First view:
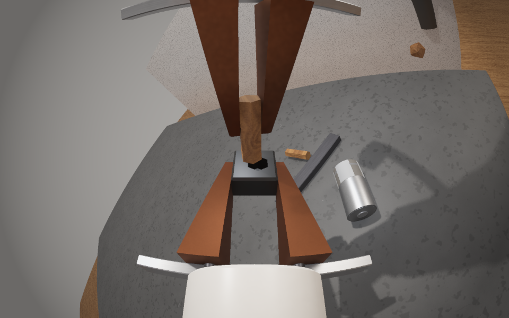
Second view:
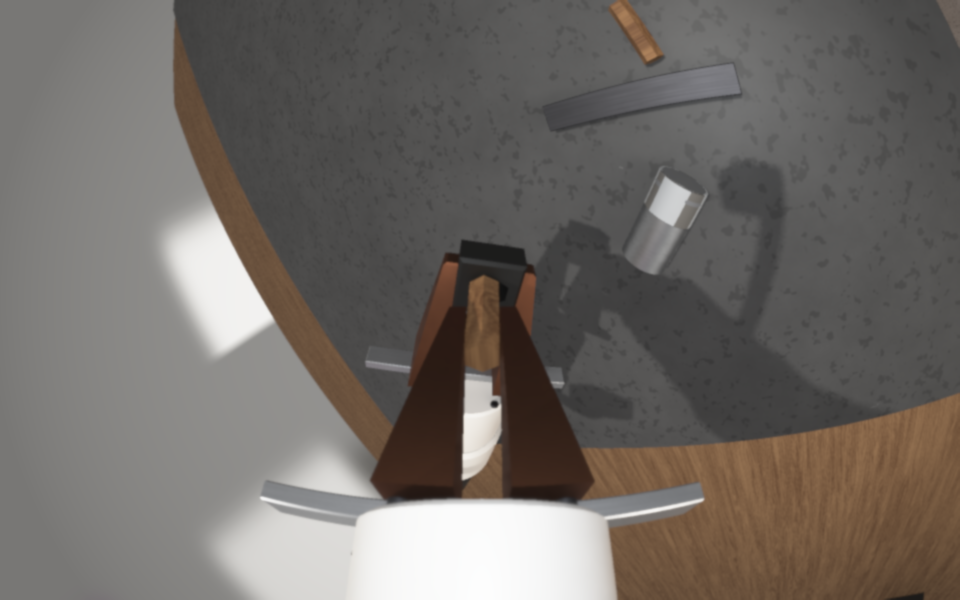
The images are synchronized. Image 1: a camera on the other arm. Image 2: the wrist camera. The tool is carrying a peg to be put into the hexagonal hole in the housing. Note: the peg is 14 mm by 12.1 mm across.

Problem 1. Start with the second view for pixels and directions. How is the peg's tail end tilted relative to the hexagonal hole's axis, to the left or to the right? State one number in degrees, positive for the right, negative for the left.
-1
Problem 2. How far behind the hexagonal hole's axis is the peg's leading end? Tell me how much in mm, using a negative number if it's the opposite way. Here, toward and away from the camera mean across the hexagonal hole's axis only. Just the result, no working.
-3.9
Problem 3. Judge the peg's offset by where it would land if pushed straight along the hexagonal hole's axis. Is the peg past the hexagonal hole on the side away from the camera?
No
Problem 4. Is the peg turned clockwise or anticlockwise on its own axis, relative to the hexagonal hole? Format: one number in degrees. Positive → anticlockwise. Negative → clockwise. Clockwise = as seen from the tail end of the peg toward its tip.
+12
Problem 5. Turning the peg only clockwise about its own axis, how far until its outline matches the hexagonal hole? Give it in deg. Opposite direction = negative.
+12
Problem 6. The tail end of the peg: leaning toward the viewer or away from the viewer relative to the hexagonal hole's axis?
Toward
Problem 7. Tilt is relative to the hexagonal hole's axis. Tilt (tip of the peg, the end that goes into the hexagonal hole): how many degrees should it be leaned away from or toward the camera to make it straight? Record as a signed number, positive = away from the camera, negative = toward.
-3°
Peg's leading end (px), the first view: [251, 157]
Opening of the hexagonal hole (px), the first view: [257, 163]
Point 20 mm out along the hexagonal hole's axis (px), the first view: [258, 137]
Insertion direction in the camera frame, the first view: [0.00, 0.77, 0.64]
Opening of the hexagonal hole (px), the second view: [492, 292]
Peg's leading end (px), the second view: [484, 288]
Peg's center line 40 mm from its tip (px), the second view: [482, 356]
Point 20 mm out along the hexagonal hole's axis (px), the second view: [493, 324]
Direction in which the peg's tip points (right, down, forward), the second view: [0.03, -0.61, 0.79]
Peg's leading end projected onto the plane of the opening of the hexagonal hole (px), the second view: [484, 285]
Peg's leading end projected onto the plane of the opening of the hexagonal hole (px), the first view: [251, 160]
